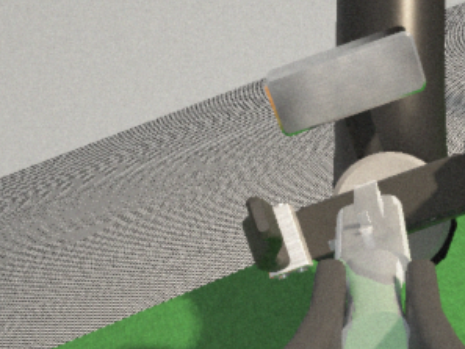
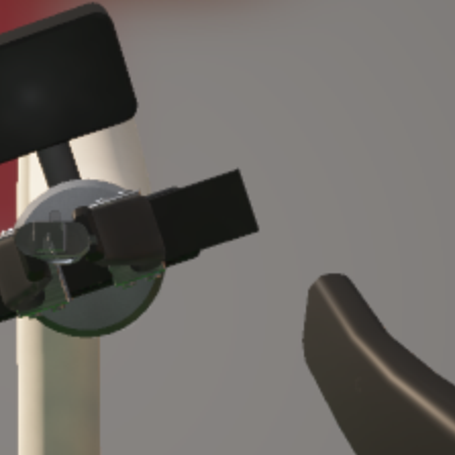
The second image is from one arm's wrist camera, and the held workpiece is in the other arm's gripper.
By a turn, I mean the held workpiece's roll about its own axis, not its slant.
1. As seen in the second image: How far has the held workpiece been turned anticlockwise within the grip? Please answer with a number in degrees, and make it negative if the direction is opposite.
-17
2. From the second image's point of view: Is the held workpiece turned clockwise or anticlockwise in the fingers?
clockwise
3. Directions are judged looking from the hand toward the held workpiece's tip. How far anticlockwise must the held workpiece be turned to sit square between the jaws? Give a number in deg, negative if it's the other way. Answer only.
-17
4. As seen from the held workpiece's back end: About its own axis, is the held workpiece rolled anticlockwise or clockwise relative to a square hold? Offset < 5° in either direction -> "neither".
anticlockwise
